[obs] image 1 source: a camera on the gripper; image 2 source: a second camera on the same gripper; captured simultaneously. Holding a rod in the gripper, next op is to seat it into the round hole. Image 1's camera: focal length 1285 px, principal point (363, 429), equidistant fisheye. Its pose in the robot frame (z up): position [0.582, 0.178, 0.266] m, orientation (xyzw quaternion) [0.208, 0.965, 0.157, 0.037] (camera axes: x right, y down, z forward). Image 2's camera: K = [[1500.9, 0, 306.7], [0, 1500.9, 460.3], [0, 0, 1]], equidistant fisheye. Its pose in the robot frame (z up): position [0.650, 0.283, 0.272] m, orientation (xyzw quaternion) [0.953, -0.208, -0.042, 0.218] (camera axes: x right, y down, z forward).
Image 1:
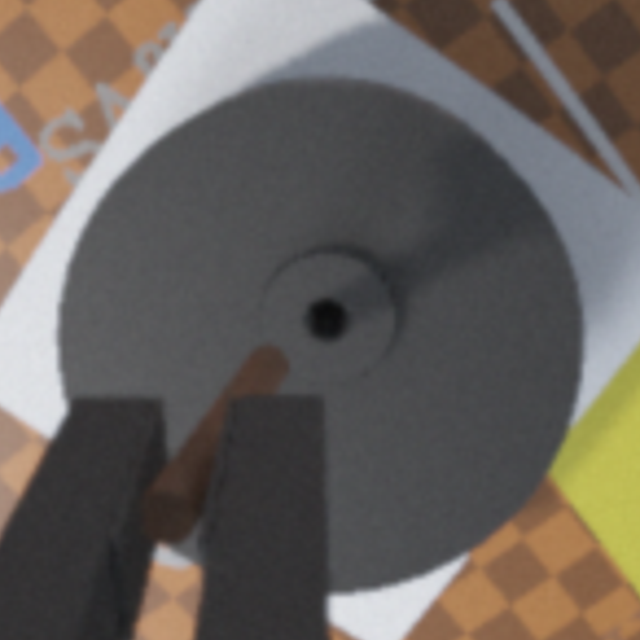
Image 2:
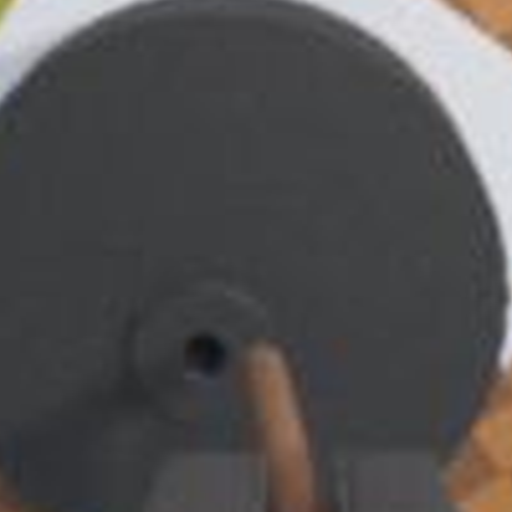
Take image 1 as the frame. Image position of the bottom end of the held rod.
(268, 365)
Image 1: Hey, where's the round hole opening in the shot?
(327, 319)
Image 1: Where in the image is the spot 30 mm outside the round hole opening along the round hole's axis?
(320, 374)
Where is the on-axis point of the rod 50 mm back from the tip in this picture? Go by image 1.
(183, 492)
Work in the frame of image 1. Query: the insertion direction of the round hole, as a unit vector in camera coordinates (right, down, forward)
[0.01, -0.32, 0.95]
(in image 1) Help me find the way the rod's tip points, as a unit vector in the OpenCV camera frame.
[0.11, -0.32, 0.94]
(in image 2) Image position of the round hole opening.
(203, 356)
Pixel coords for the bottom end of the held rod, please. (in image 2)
(259, 368)
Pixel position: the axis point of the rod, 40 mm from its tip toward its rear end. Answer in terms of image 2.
(293, 509)
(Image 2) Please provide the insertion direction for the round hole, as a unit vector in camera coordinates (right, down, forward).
[-0.01, -0.43, 0.90]
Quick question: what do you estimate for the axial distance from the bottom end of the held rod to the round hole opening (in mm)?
13.1 mm
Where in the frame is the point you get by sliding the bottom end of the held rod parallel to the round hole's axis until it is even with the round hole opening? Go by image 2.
(261, 332)
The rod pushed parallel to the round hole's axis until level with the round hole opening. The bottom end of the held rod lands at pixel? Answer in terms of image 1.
(274, 342)
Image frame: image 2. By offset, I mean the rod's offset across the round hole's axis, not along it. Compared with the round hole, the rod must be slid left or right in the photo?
Left
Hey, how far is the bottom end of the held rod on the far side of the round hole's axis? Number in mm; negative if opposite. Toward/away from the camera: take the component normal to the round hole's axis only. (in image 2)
-4.4
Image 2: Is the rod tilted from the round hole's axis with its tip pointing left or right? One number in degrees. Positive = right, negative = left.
-6
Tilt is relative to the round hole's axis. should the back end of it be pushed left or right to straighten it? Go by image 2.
left
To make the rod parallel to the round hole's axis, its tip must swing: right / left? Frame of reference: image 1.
Left
